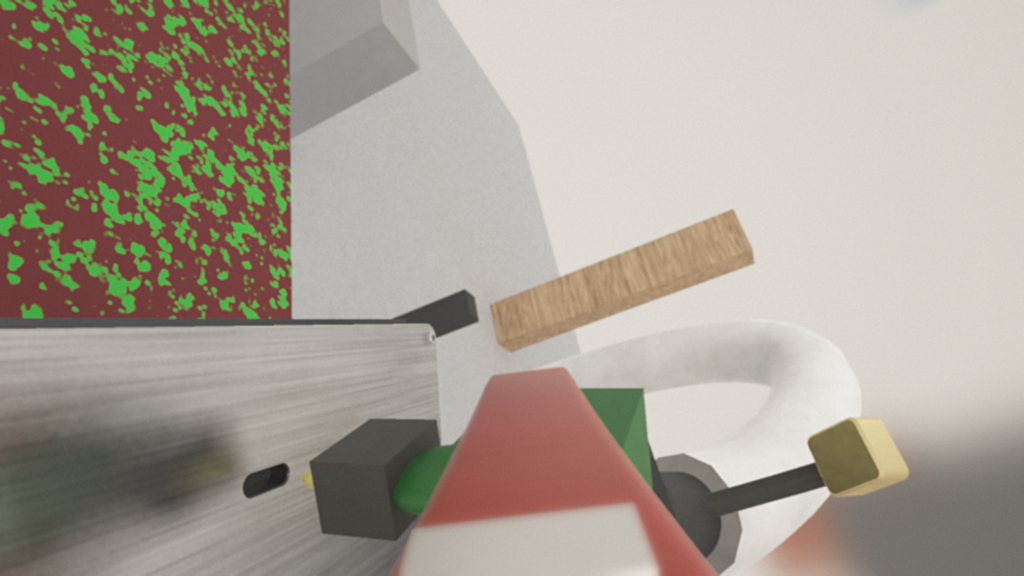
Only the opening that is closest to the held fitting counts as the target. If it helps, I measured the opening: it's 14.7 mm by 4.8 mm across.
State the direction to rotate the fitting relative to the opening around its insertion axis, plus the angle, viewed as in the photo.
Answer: clockwise, 13°

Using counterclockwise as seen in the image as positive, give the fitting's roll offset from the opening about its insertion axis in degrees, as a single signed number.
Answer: 13

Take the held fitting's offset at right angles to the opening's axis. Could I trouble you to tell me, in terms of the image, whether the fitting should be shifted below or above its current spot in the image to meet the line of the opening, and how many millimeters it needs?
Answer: Below, 2.4 mm

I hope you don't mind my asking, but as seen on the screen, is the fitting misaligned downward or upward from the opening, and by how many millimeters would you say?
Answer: Upward, 2.4 mm

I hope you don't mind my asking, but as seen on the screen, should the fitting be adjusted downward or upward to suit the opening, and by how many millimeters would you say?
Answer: Downward, 2.4 mm

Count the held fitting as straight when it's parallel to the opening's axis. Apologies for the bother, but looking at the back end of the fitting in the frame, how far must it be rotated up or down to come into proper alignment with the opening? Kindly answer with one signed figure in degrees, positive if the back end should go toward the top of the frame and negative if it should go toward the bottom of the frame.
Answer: +2°

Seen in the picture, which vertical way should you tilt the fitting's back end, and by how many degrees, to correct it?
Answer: Up, 2°

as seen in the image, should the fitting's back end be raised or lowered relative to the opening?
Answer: it should be raised.

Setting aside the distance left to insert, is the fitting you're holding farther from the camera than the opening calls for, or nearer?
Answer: Farther

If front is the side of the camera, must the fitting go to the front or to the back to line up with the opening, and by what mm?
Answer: To the front, 1.2 mm.
